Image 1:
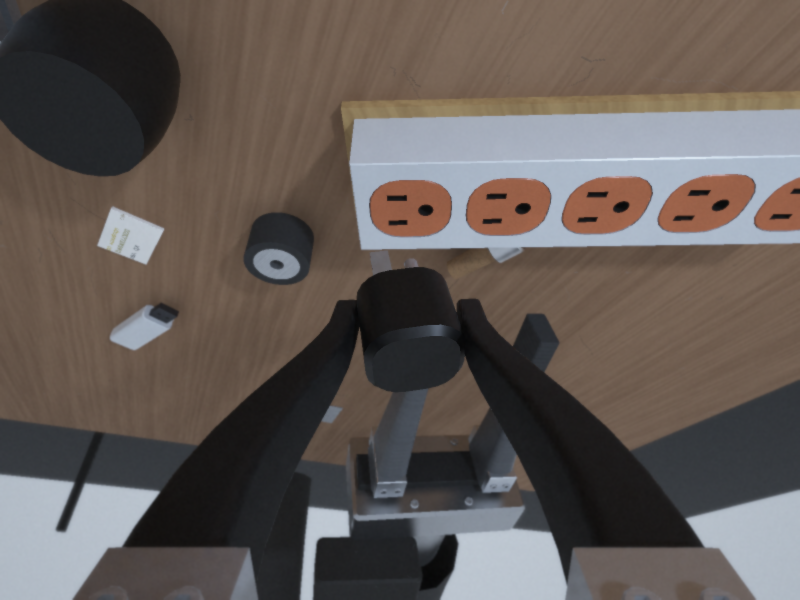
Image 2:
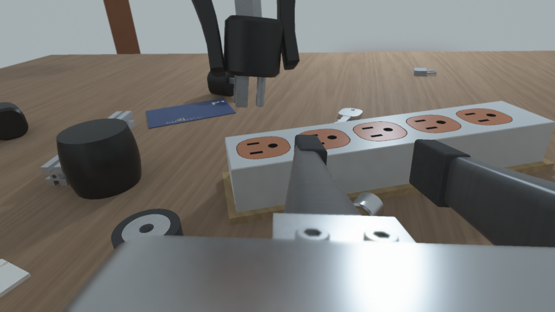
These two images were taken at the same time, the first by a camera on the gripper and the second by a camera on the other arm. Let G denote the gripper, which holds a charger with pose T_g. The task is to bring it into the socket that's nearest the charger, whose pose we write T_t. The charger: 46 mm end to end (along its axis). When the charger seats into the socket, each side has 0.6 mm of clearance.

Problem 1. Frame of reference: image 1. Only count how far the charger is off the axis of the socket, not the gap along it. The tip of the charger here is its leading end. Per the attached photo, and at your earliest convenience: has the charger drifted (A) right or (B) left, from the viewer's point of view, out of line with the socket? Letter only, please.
B
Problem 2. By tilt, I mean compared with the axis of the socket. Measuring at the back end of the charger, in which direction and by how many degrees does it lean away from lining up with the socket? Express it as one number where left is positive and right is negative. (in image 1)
-9°
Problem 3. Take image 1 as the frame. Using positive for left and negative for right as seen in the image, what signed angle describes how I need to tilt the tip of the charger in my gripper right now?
-9°
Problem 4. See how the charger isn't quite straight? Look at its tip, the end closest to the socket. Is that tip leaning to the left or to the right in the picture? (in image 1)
Left
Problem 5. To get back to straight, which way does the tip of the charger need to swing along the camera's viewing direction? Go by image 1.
Toward the camera
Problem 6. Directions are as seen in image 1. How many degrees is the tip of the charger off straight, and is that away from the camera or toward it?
9°, away from the camera
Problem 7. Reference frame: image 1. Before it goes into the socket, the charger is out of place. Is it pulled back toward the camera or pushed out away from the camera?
Pushed out
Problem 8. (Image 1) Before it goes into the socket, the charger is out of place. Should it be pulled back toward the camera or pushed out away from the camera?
Pulled back
